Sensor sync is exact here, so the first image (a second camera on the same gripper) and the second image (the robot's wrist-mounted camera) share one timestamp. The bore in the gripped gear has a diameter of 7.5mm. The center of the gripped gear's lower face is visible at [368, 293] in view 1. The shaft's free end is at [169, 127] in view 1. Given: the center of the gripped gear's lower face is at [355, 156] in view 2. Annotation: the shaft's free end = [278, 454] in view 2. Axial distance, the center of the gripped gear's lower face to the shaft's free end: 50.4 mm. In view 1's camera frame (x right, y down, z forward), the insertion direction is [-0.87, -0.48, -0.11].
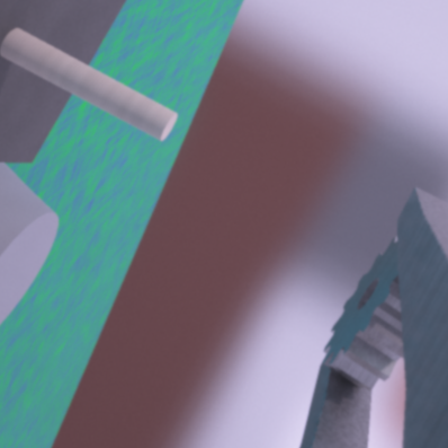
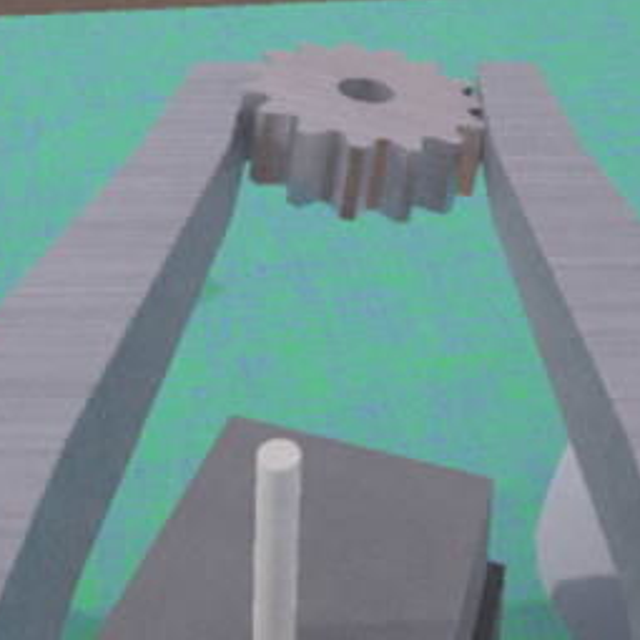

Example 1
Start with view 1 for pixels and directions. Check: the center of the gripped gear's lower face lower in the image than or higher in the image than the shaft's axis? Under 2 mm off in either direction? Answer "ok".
Lower

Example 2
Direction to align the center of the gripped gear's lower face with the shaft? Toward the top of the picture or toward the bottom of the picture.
Up

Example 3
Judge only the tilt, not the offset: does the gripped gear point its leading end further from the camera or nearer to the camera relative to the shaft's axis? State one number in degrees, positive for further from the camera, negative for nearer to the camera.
-2.1

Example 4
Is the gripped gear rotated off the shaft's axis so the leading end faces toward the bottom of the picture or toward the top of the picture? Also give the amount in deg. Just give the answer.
5.9° up

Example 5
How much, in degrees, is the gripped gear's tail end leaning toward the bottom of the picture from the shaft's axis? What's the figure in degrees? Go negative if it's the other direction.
5.9

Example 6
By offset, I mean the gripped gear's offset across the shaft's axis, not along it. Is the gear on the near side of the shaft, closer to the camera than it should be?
Yes

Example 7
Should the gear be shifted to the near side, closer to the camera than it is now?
No
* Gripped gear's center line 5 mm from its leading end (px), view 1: [388, 307]
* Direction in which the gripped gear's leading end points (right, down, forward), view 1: [-0.81, -0.57, -0.13]
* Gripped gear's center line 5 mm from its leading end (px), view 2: [360, 120]
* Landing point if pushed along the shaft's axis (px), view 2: [340, 489]
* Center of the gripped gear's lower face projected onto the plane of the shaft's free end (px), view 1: [138, 173]

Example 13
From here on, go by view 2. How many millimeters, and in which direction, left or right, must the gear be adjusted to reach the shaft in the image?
8.9 mm, left

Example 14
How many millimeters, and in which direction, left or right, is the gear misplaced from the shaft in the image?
8.9 mm, right
